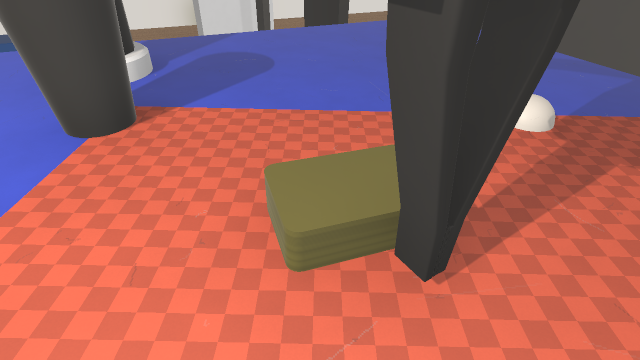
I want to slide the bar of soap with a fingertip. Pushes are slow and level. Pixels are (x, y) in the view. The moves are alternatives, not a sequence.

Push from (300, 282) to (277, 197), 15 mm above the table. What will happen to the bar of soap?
It slides, and turns clockwise by about 40° (seen from above).

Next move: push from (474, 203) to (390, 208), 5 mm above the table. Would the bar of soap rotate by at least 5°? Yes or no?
No

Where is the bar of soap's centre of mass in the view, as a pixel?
(353, 199)
